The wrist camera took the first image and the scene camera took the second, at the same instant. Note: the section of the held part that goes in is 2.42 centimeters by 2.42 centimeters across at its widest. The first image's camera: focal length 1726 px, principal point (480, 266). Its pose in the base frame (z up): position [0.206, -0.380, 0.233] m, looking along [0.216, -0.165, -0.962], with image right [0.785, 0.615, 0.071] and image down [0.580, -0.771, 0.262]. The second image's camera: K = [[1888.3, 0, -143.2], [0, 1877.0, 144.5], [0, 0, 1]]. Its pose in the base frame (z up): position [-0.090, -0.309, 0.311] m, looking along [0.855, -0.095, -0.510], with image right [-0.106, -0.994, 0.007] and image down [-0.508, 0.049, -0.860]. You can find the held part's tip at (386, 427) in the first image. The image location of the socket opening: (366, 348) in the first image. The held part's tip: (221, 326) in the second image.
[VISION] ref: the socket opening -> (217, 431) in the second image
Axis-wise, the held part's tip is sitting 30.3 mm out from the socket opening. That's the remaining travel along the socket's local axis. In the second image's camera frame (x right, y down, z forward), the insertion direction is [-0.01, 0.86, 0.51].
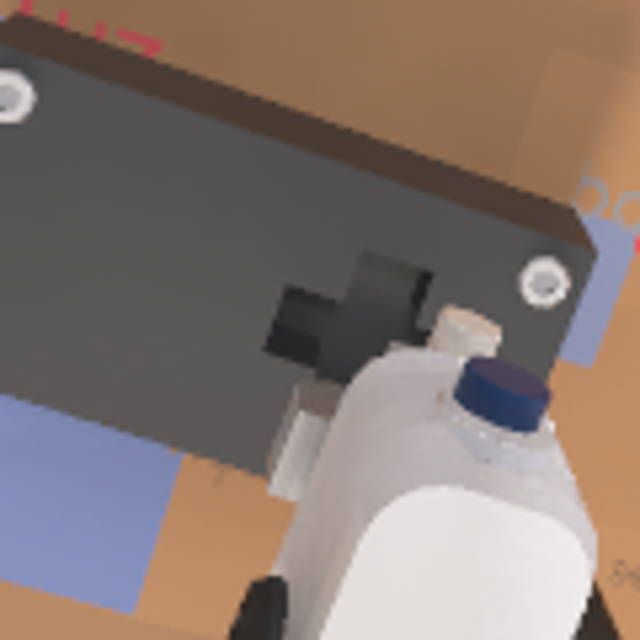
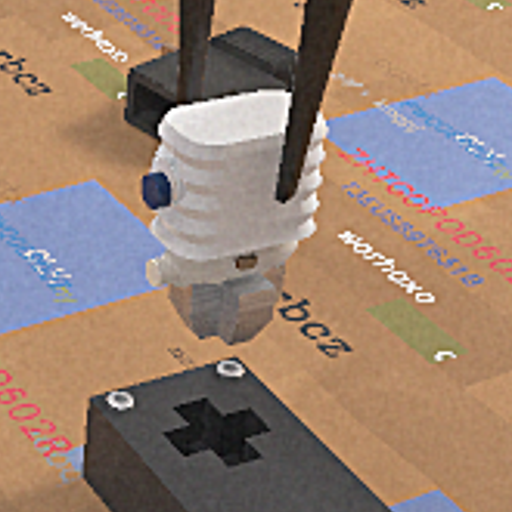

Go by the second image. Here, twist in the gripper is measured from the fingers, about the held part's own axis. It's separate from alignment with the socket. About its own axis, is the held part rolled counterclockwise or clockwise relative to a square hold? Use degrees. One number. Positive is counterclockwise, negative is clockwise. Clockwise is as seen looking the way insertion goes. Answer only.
-22
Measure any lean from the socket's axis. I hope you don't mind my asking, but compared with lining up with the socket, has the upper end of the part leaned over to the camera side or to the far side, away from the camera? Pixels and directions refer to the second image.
Far side
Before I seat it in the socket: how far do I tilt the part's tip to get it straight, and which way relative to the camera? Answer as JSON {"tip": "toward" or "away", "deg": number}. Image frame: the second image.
{"tip": "away", "deg": 3}
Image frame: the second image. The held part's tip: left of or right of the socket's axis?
left
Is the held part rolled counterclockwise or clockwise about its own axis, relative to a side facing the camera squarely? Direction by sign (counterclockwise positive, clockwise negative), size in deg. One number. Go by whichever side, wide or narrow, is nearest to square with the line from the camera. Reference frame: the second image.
35
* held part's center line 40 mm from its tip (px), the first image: (413, 599)
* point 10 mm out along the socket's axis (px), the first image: (366, 373)
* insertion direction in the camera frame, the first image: [-0.07, -0.26, 0.96]
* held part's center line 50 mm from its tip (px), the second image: (242, 133)
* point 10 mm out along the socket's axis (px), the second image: (221, 398)
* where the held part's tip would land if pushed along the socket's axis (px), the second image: (208, 429)
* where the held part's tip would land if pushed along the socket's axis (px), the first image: (381, 343)
